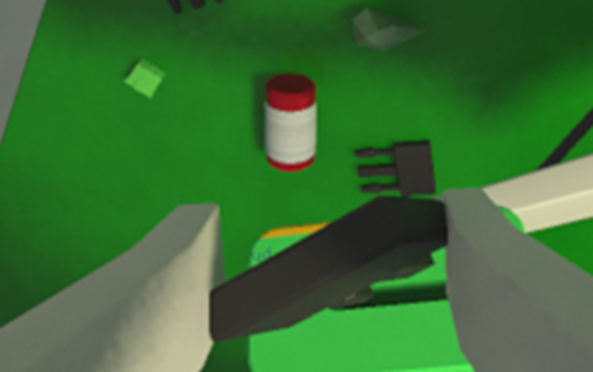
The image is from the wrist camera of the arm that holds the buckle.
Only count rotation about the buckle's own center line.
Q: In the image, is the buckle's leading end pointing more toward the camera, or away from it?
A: away

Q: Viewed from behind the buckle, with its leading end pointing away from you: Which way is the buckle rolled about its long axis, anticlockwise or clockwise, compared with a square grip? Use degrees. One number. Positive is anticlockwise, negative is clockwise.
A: 22
